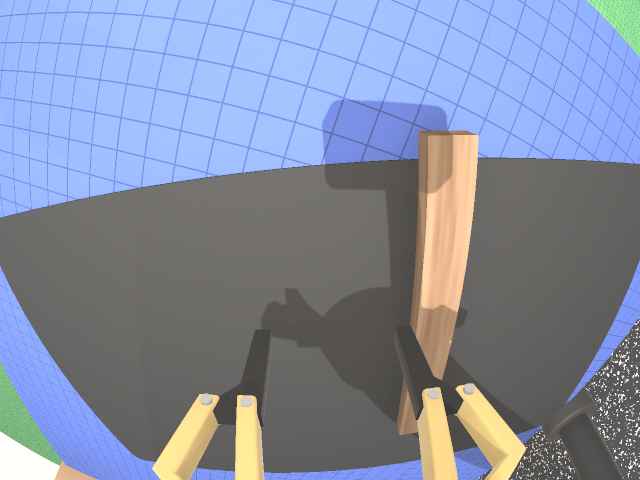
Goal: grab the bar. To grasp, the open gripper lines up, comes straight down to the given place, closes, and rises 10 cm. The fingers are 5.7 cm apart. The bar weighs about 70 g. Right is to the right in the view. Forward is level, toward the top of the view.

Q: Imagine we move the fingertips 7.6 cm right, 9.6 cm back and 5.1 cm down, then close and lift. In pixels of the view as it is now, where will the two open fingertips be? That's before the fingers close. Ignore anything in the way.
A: [387, 376] and [453, 368]

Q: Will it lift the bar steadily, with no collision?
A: Yes.

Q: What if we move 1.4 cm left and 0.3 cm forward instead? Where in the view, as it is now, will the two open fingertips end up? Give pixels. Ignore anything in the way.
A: [241, 331] and [366, 330]

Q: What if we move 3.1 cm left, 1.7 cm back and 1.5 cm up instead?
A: [207, 381] and [328, 384]

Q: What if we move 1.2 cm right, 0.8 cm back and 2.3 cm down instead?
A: [298, 318] and [404, 314]

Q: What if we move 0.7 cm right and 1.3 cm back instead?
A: [287, 356] and [403, 351]
